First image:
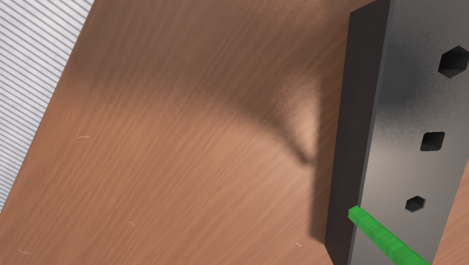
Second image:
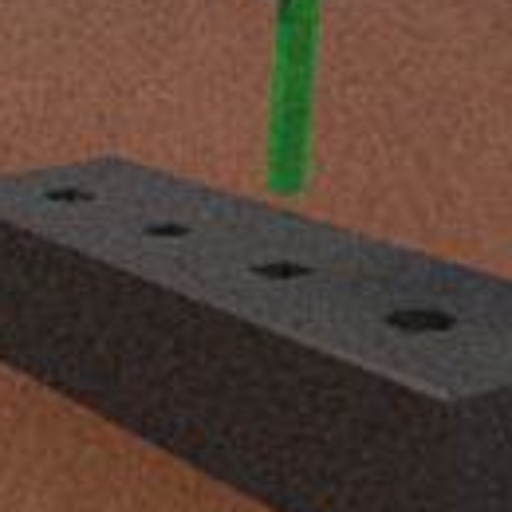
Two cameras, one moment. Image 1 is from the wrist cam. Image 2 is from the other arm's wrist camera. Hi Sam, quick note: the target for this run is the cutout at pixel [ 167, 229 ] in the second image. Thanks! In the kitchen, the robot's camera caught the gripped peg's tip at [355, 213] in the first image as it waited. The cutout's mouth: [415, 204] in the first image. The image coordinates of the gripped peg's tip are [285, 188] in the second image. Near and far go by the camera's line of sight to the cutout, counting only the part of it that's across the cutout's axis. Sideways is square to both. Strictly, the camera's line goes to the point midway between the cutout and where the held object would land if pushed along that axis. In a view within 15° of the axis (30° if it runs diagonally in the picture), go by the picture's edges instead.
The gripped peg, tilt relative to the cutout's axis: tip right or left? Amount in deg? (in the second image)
4.0° left

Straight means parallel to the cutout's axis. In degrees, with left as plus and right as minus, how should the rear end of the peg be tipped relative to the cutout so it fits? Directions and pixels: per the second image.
+4.0°

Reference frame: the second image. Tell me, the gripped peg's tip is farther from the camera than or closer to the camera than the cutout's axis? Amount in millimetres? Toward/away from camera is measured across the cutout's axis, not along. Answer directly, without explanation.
19.4 mm farther

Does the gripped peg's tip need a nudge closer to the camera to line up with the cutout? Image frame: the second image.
Yes

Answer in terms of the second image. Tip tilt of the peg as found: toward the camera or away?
As found, the tip is tilted 9.2° away from the camera.
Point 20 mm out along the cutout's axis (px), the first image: [457, 237]
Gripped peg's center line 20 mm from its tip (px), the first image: [387, 242]
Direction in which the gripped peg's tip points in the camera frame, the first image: [-0.01, -0.15, 0.99]
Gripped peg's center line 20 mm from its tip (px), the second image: [292, 90]
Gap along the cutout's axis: 2.8 mm
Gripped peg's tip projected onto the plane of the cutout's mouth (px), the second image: [286, 202]
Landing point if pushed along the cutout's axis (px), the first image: [352, 209]
